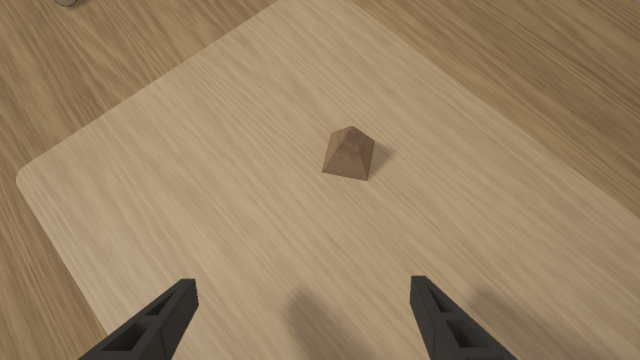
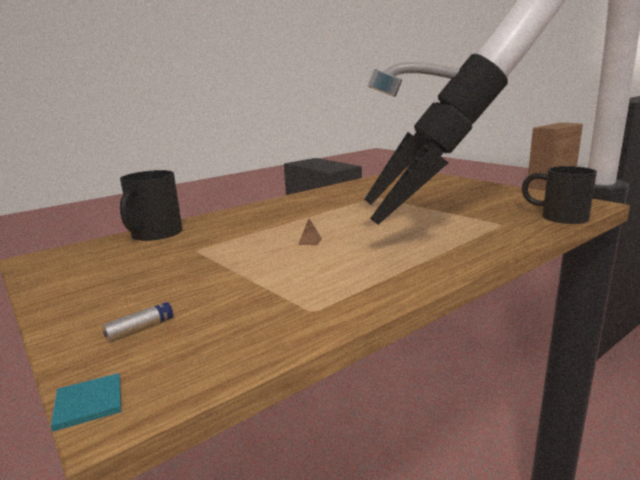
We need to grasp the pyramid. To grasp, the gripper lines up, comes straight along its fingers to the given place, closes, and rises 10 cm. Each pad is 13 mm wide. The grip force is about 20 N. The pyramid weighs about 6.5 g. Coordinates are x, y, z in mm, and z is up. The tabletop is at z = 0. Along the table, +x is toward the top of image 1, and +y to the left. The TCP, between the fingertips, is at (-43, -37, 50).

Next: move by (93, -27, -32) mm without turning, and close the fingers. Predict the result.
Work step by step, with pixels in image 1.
Open fingertips: (279, 135) and (428, 132)
Their height above the table: 18 mm
Way in: clear.
The fingers overlap it by 17 mm from their tips.
Width at the pads: 18 mm
Once gripped, the pads press on it about 25° from head-on.
Weight: about 6.5 g
Center of mass: (349, 149)
The pads can hold that.
Answer: It's held firmly, and lifts cleanly.

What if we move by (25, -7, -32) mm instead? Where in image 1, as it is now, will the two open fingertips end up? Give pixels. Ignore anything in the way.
(237, 249) and (406, 246)

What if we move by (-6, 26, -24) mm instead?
(159, 311) and (346, 309)

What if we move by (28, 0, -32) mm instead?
(224, 241) and (392, 239)

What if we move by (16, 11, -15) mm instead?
(189, 259) and (376, 257)

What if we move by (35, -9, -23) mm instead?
(238, 225) and (411, 223)
